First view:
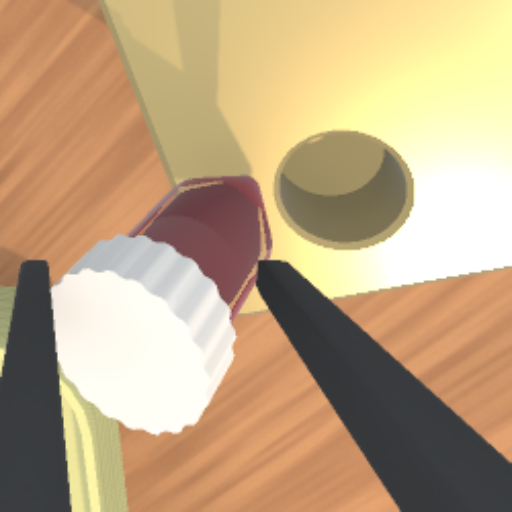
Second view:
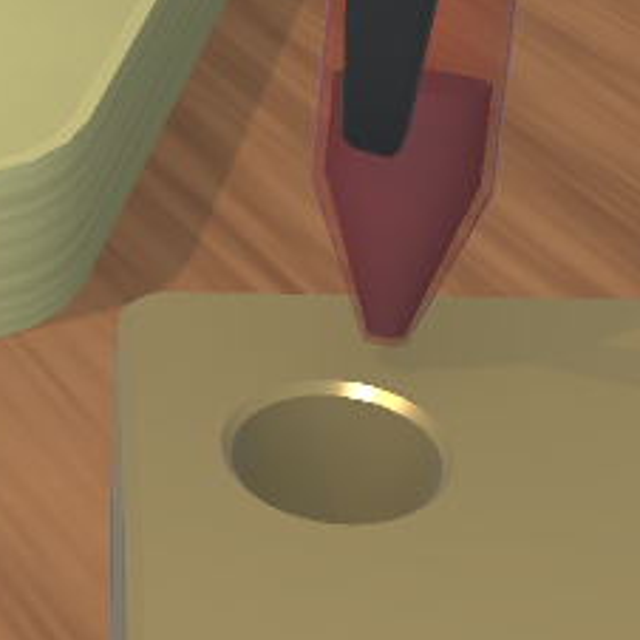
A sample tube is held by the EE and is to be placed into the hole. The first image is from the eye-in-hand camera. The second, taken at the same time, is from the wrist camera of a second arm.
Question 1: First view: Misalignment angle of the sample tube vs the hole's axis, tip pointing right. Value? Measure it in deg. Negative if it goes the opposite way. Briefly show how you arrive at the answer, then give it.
Tip at [247, 187]
50 mm back along its center line: [121, 350]
If it were straight, that would be at [249, 358]
The difference has a component of 129.7 px left
At about 8.17 px/mm, that's 129.7 / 8.17 = 15.9 mm
Its back end leans asin(15.9 / 50) = 19° that way, so its tip points right
Answer: 19
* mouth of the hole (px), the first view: [342, 191]
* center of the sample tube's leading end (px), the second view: [385, 339]
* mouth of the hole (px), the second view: [337, 449]
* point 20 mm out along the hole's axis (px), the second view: [356, 285]
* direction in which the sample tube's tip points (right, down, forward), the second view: [-0.05, 0.96, 0.28]
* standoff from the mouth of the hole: 3.0 mm
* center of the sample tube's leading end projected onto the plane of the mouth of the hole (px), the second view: [382, 362]
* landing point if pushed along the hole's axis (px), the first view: [247, 180]

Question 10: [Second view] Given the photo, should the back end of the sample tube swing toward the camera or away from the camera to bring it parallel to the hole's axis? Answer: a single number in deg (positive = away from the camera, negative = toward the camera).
-19

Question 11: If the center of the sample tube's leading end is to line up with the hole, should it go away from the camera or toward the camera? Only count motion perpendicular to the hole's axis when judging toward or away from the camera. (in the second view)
toward

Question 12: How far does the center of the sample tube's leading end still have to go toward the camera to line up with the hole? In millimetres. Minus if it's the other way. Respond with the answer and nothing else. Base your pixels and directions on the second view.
16.1
